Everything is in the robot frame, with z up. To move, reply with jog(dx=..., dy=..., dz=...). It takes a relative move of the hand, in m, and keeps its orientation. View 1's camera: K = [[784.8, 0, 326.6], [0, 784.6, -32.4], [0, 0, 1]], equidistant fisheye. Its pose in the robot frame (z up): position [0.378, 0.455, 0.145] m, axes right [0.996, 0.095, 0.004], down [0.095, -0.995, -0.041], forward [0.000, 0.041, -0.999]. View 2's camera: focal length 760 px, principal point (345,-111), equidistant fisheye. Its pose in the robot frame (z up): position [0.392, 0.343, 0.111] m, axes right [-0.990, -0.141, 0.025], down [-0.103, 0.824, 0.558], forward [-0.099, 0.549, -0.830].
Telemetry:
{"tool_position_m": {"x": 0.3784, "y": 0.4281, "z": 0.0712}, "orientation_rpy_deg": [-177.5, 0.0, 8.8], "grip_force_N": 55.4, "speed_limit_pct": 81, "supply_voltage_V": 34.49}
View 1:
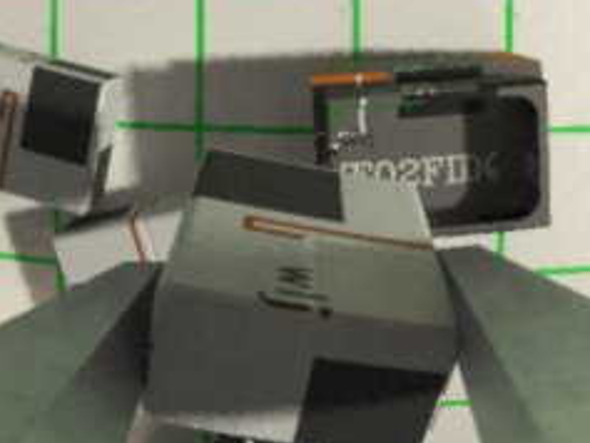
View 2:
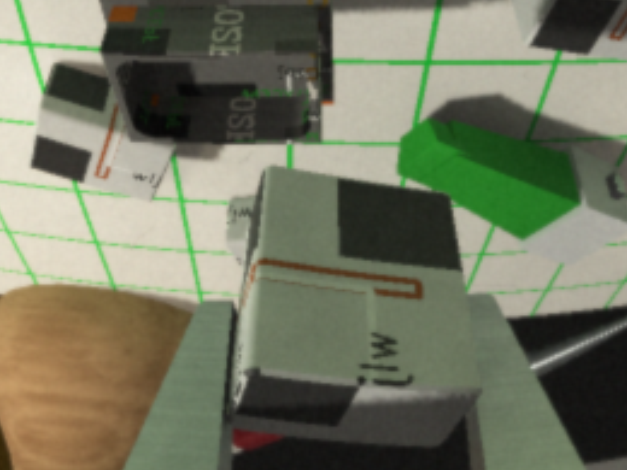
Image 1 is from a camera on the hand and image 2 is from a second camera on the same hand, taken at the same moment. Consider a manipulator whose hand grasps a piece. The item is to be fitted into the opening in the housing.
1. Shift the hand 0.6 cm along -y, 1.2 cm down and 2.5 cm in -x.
jog(dx=-0.0250, dy=-0.0060, dz=-0.0120)
